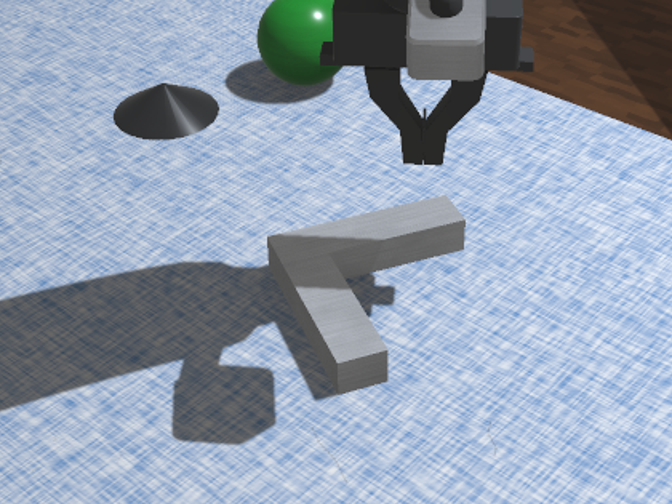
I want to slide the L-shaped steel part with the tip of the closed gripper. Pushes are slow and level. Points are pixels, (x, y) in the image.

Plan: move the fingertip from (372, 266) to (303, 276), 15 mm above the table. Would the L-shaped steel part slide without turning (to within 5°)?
Yes
